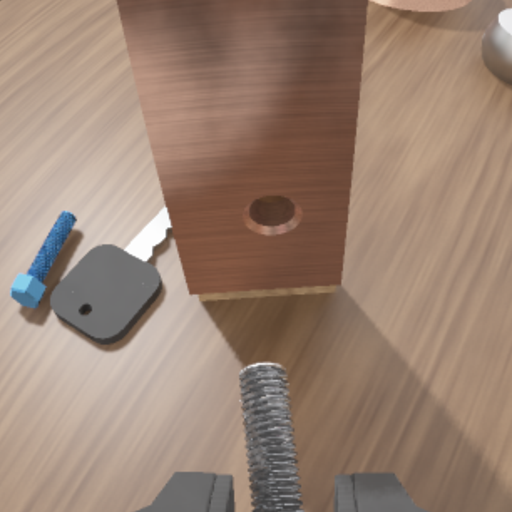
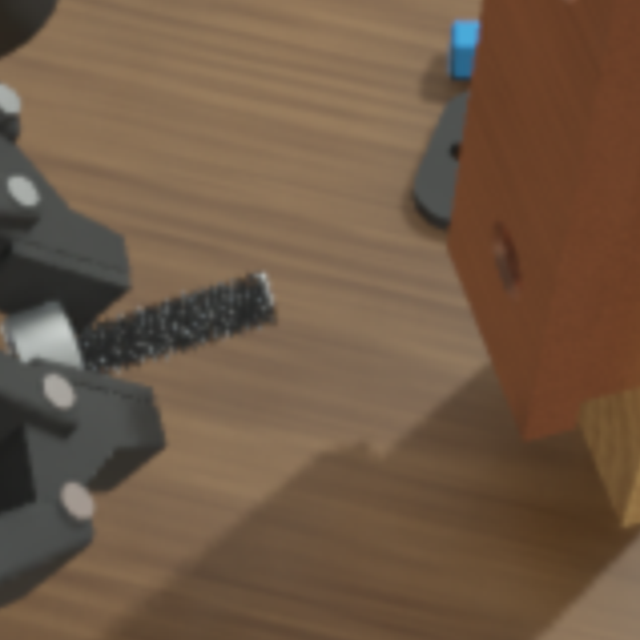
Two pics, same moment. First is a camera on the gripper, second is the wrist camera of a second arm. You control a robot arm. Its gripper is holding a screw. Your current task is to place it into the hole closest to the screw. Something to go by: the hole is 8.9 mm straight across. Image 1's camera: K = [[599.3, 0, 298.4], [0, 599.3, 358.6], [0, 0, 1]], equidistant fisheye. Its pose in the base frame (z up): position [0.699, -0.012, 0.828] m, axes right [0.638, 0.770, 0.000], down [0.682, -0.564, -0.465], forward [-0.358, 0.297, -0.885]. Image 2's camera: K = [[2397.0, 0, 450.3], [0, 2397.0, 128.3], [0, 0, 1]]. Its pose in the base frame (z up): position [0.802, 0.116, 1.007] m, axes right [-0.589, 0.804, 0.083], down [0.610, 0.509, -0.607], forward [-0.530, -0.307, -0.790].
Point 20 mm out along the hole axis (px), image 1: [278, 304]
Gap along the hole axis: 32 mm
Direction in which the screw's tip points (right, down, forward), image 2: [0.93, -0.28, 0.23]
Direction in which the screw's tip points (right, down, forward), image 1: [-0.12, -0.91, 0.40]
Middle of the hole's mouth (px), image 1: [272, 215]
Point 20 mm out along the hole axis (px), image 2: [364, 293]

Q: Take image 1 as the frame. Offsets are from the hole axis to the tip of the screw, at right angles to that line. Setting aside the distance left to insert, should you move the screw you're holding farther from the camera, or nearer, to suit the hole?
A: Nearer

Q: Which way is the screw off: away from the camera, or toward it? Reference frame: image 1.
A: away
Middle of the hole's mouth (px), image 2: [506, 260]
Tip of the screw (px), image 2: [269, 296]

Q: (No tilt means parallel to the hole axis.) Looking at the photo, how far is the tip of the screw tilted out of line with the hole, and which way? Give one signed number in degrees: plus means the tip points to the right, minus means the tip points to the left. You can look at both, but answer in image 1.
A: -3°
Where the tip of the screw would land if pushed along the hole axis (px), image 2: [498, 244]
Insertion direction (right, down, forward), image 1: [-0.08, -0.88, 0.46]
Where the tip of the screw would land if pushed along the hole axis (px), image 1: [255, 219]
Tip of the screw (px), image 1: [262, 371]
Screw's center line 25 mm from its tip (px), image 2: [85, 353]

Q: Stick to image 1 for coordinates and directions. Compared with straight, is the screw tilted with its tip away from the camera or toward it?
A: It's tilted with its tip toward the camera.

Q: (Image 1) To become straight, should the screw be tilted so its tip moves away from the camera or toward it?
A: It should be tilted so its tip moves away from the camera.

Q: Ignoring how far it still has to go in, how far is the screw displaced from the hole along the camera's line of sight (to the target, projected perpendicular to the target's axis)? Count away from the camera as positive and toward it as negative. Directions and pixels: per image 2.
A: +2 mm

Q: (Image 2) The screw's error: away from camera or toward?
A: Away from the camera.

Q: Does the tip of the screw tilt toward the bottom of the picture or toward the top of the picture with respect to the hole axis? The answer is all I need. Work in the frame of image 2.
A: Up

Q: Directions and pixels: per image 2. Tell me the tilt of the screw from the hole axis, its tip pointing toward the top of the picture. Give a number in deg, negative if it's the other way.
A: 4
